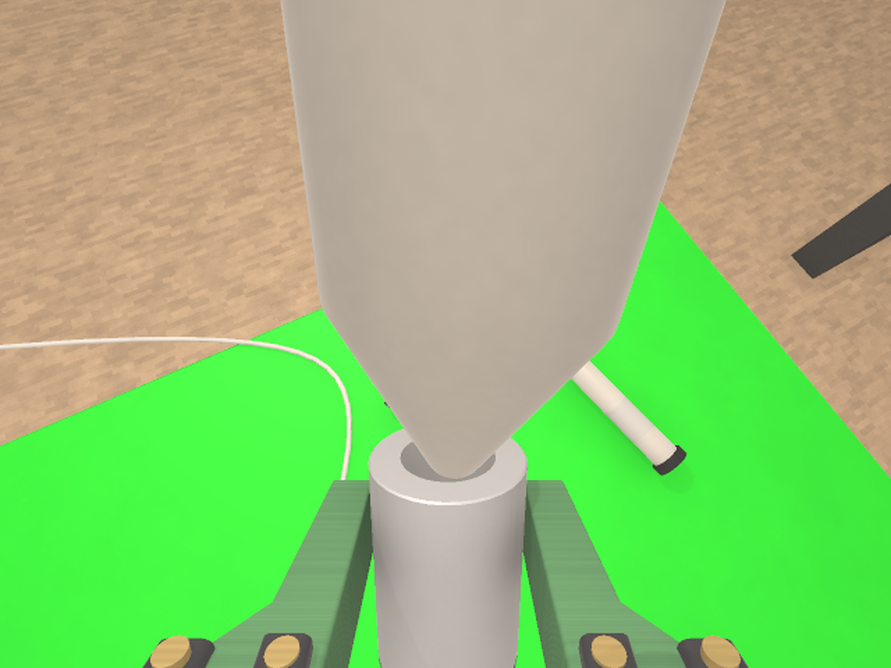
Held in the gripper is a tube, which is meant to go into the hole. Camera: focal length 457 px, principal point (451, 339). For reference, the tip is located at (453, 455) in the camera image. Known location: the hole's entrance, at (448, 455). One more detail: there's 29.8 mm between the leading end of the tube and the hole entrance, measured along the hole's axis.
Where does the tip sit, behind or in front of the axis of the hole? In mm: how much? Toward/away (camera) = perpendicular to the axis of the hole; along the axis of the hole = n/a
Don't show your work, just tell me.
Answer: 52 mm in front

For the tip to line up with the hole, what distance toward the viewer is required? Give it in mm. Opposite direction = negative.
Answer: -52

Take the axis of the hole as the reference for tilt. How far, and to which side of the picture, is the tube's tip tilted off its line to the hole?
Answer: 3° to the left

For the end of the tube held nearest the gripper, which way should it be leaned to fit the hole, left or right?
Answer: left

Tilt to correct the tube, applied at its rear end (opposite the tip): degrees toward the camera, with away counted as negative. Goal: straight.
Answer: -20°

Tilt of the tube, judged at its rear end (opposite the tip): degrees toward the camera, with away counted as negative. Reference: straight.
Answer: 20°

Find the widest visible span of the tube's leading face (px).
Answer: 54

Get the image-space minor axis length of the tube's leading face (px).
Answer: 43

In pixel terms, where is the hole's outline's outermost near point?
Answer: (447, 482)

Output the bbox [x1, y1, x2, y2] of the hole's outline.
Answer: [400, 433, 495, 482]

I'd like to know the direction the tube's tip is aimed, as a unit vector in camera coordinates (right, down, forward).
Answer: [-0.06, 0.81, 0.59]

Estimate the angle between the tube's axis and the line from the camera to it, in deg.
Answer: 40

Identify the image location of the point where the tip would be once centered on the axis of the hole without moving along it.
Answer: (448, 320)

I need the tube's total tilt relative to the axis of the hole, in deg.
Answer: 21
